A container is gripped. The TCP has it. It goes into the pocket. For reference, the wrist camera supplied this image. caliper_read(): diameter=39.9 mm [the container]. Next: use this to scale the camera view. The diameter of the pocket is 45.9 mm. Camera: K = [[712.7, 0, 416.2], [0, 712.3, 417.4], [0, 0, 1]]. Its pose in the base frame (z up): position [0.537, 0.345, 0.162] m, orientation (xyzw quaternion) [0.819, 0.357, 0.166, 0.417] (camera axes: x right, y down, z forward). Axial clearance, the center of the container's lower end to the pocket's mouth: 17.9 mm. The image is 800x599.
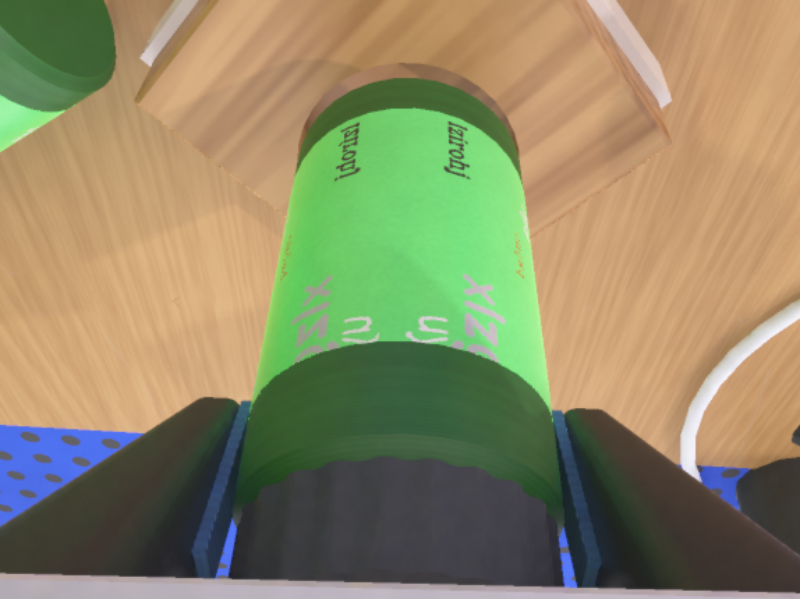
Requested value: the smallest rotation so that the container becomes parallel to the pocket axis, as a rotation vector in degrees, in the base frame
[1, -1, 0]
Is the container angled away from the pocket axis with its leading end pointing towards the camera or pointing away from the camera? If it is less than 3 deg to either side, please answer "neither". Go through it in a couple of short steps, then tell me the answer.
If it were straight, the container would be seen about 35° from end-on
It's seen about 35° from end-on
Its tail end leans 35 - 35 = 0°
Answer: neither
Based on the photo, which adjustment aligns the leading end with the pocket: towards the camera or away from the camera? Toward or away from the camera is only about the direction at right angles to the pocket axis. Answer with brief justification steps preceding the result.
Leading end at (409, 180), pocket at (408, 172)
Gap along the axis ≈ 17.9 mm
Pushed straight in, it lands at (412, 124)
Its miss has a component of 47.9 px towards the camera
Scale that way ≈ 4.45 px/mm
Offset = 47.9 / 4.45 = 10.8 mm
Answer: Away
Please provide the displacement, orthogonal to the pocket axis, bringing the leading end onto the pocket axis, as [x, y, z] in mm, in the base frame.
[7.2, -8.0, 0.0]
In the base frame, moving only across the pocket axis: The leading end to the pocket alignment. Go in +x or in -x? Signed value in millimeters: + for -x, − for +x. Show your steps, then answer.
Move right ≈ -0.2 mm, along [0.73, 0.68, 0.00]
Move away from the camera ≈ 10.8 mm, along [0.68, -0.73, 0.00]
x: -0.2 × 0.73 + 10.8 × 0.68 = 7.2 mm
Answer: -7.2
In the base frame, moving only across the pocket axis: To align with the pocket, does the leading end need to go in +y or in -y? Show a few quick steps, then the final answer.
Move right ≈ -0.2 mm, along [0.73, 0.68, 0.00]
Move away from the camera ≈ 10.8 mm, along [0.68, -0.73, 0.00]
y: -0.2 × 0.68 + 10.8 × -0.73 = -8.0 mm
Answer: -y
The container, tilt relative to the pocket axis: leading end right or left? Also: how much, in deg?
1 deg left
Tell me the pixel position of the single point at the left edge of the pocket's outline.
(298, 165)
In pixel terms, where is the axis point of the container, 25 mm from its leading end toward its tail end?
(406, 274)
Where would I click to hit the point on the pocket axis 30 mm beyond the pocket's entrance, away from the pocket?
(403, 270)
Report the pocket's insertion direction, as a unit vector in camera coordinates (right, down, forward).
[0.03, -0.80, 0.60]
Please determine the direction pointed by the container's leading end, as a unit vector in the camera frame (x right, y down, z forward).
[0.01, -0.80, 0.60]
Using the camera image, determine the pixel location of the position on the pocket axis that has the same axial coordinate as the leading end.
(405, 228)
